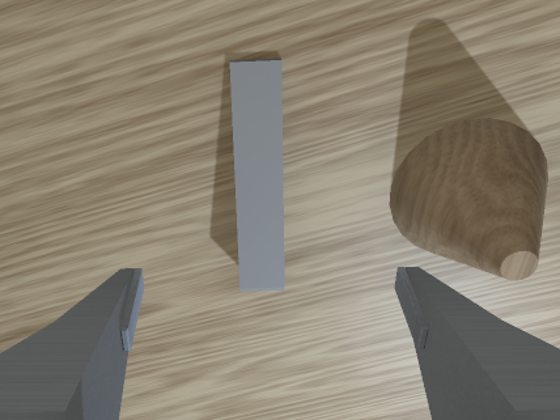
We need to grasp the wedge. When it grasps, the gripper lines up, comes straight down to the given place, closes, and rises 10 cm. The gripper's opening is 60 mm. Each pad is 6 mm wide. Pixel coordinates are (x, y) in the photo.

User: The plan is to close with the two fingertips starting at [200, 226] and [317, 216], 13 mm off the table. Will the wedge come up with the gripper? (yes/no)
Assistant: yes
